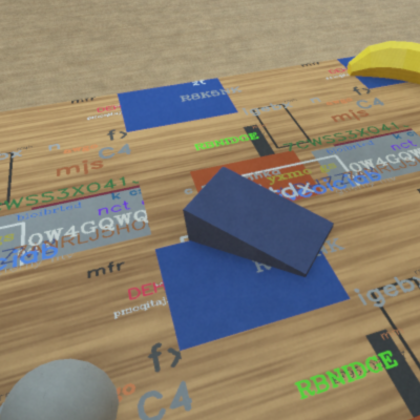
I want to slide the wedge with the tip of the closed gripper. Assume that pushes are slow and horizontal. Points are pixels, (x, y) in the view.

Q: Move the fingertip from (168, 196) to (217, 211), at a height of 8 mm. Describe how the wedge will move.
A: It slides along with almost no turn.

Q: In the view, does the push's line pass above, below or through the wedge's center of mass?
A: Through it

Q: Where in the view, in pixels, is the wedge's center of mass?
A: (246, 218)

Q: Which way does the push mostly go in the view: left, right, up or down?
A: right
